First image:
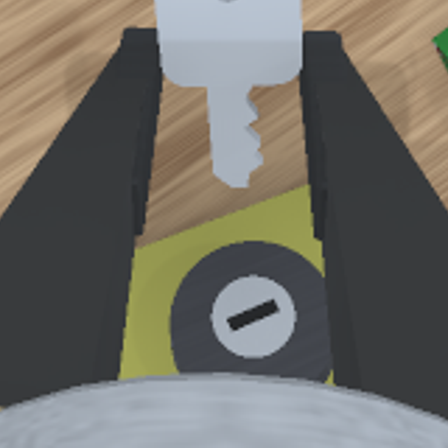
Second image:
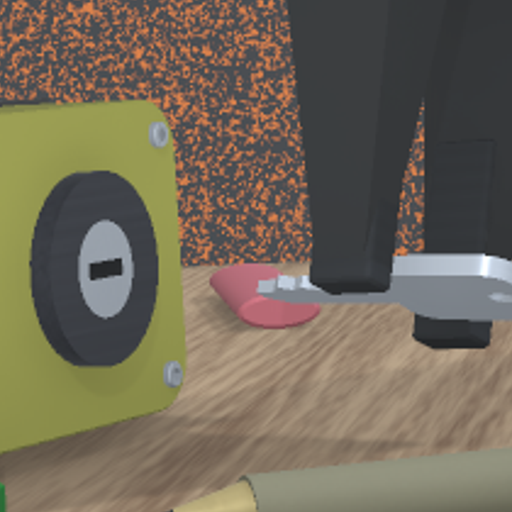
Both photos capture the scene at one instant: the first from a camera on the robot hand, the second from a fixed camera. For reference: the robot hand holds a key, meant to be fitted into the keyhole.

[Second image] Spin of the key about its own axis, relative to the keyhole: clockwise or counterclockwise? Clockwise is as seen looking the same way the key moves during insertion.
clockwise
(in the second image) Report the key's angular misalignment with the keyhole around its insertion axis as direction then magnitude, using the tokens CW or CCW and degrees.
CW 22.7
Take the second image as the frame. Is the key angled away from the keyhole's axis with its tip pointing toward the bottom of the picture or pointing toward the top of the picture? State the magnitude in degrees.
0.1 deg down
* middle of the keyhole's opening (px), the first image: [253, 315]
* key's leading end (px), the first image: [239, 182]
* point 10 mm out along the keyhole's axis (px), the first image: [251, 272]
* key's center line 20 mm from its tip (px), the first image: [233, 84]
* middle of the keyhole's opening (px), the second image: [105, 269]
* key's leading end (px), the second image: [262, 289]
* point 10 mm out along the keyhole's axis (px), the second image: [163, 268]
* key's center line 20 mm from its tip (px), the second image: [386, 288]
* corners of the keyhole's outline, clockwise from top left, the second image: [88, 263], [122, 257], [123, 274], [89, 280]
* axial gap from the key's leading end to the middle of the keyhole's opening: 26.5 mm
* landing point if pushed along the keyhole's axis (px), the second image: [107, 289]
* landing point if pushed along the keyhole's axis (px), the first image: [246, 299]
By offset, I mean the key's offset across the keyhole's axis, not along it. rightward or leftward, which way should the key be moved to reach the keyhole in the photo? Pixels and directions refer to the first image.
rightward
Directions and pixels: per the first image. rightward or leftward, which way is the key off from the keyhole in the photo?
leftward
